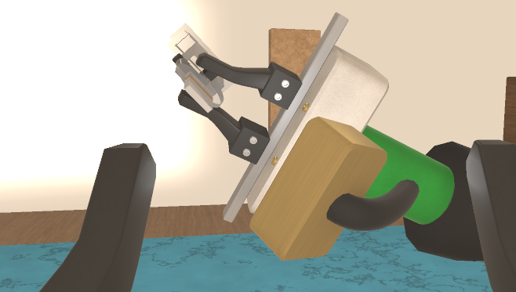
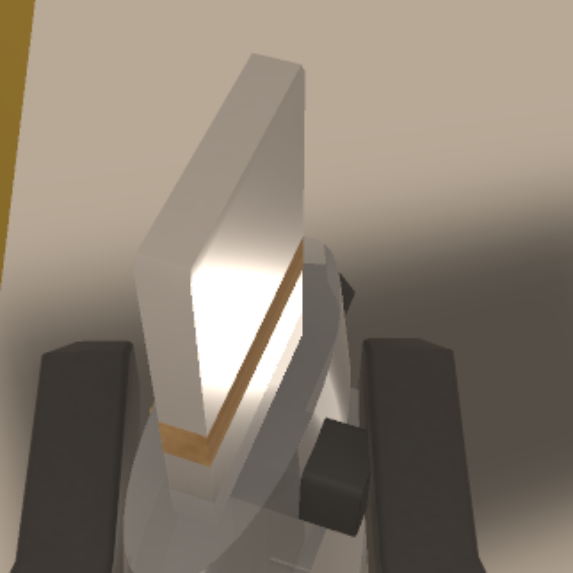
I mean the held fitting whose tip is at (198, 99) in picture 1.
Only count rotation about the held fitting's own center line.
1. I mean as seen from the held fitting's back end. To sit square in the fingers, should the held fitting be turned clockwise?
yes

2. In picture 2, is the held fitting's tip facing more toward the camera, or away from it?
toward

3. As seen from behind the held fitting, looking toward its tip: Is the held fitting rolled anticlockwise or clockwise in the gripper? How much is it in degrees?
21° anticlockwise

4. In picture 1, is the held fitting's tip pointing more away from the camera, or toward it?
toward

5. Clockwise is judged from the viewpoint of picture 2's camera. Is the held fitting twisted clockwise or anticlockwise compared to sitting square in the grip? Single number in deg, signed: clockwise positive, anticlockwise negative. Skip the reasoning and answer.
21

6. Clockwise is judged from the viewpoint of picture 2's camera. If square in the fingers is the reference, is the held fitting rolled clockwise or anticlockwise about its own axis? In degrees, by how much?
21° clockwise
